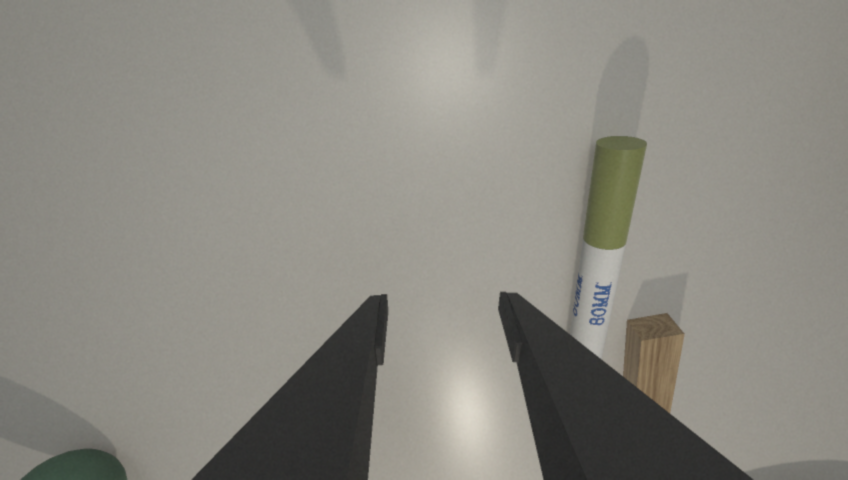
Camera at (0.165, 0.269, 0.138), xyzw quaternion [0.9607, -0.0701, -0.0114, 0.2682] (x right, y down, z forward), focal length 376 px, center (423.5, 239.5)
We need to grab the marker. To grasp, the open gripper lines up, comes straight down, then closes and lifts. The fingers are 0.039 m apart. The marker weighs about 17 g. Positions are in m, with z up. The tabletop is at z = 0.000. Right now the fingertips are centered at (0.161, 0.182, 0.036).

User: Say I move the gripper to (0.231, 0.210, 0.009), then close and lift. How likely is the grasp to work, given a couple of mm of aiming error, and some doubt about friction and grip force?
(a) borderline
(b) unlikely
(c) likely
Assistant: a
